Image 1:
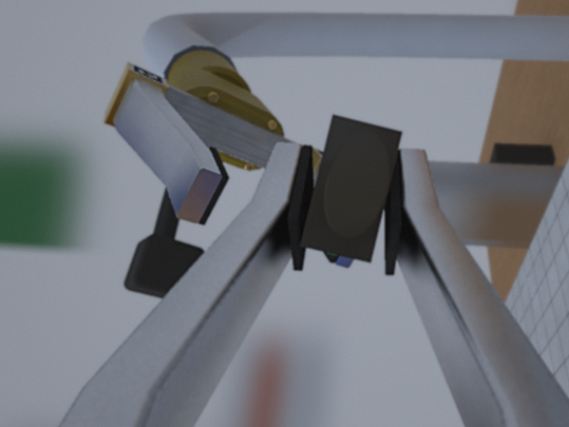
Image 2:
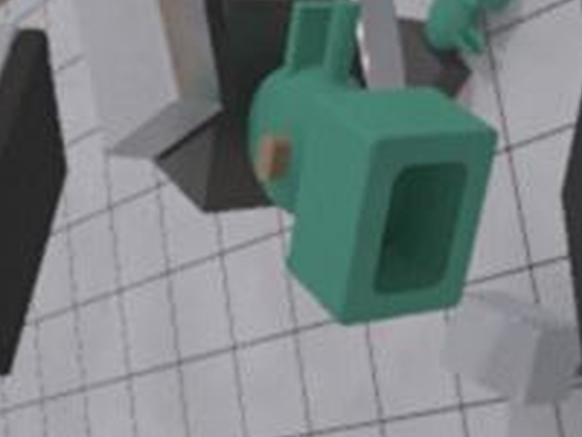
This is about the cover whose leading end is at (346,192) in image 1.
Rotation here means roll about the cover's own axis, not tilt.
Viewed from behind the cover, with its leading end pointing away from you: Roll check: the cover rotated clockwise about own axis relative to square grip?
yes

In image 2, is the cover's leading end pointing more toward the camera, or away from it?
toward

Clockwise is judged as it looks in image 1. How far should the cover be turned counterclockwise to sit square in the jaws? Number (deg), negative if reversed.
11

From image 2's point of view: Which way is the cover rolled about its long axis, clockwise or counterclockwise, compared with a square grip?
counterclockwise
